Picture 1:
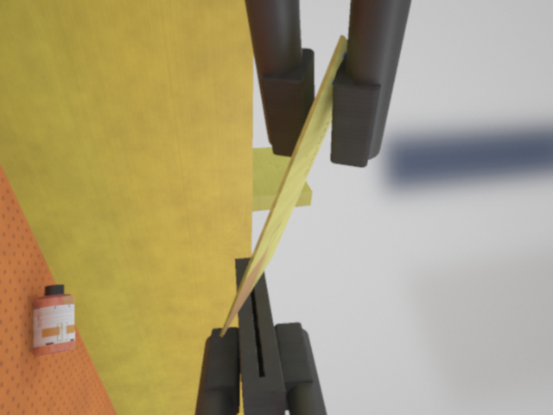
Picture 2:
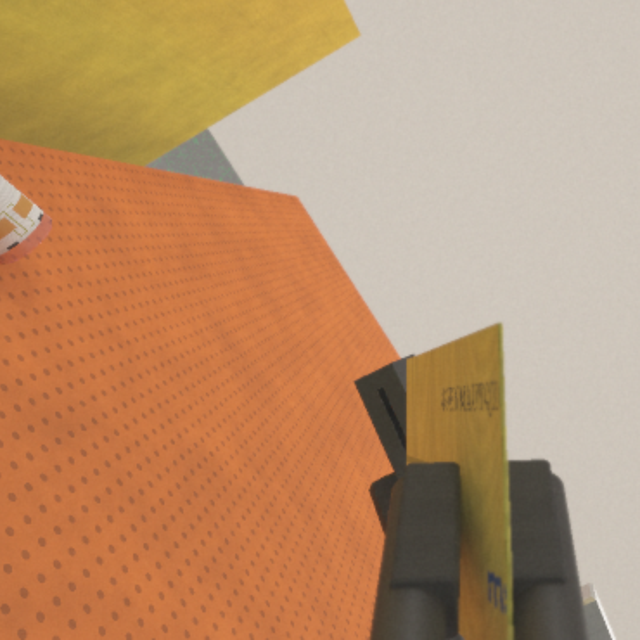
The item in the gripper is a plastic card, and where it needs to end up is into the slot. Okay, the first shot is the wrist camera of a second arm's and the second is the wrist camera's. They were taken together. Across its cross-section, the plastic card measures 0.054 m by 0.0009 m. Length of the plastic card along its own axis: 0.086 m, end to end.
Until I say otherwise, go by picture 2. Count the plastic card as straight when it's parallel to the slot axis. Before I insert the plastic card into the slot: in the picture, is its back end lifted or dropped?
Lifted

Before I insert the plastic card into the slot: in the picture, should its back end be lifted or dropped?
Dropped

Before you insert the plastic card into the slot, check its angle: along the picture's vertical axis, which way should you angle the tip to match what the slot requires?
Up

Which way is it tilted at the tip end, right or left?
left

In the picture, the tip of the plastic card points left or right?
left

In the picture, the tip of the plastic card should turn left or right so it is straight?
right

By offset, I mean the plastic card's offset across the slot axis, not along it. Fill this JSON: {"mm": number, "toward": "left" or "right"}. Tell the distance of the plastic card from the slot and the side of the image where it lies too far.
{"mm": 3.4, "toward": "left"}

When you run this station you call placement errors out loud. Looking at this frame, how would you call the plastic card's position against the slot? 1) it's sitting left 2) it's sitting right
1

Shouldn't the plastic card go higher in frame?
No

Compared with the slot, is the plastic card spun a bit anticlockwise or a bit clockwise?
clockwise

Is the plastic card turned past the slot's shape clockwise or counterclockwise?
clockwise
